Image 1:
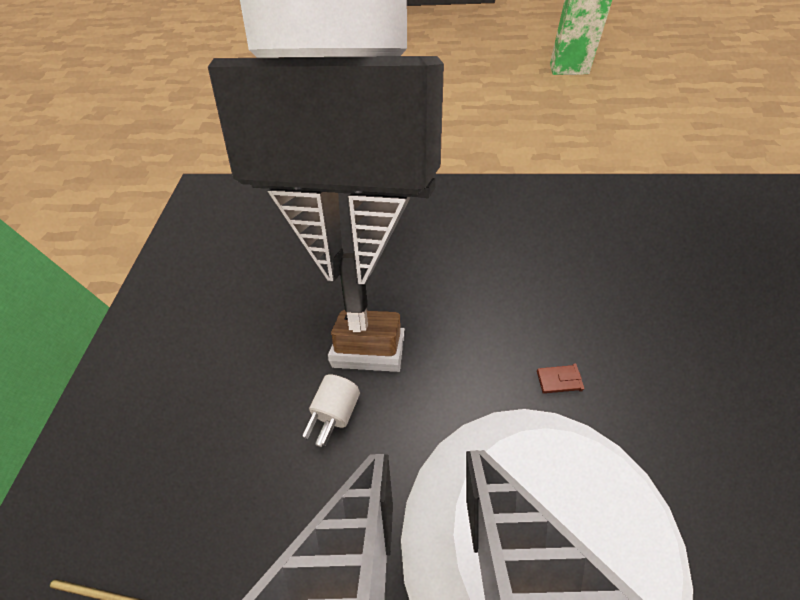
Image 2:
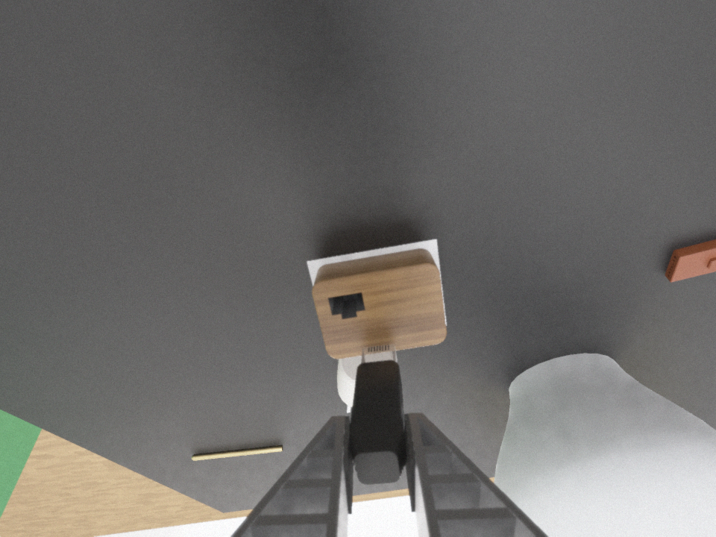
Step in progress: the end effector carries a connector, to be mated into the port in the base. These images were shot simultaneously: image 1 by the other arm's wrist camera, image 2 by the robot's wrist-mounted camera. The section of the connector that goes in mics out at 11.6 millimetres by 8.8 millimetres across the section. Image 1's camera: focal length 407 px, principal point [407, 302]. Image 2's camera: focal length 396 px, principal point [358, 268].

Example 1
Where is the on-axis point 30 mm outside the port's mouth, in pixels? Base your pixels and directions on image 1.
[349, 281]
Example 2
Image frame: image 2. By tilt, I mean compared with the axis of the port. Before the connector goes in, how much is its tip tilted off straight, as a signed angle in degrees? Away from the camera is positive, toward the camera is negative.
+3.6°
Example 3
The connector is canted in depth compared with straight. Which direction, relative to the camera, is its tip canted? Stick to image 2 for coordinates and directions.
Away from the camera
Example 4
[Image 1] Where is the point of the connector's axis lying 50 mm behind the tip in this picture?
[350, 259]
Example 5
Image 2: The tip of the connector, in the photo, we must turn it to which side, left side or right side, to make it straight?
left
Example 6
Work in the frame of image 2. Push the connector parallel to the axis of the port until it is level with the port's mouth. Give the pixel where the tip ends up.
[379, 346]
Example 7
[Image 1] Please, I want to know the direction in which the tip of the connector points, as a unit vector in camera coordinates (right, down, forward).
[0.05, 0.89, 0.45]
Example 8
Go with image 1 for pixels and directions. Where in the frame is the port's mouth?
[353, 317]
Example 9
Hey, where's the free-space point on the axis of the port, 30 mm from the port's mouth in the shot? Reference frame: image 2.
[343, 351]
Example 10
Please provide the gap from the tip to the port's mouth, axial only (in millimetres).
4.5 mm
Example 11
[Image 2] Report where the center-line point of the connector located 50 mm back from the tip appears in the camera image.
[377, 460]
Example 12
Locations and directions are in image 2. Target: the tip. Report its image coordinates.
[380, 353]
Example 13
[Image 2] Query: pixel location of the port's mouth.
[346, 304]
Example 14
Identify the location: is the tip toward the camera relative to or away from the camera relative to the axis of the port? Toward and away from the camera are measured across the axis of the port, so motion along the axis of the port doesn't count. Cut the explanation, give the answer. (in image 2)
away
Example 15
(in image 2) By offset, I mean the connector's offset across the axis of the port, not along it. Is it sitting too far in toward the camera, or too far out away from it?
Too far out away from it
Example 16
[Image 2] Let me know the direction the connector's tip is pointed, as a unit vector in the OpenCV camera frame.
[0.07, -0.31, 0.95]
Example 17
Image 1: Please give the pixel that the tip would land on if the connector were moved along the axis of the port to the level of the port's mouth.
[359, 333]
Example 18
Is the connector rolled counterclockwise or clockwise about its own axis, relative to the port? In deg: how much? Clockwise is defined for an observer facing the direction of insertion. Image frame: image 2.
clockwise, 1.2°
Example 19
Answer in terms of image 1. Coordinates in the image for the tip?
[358, 328]
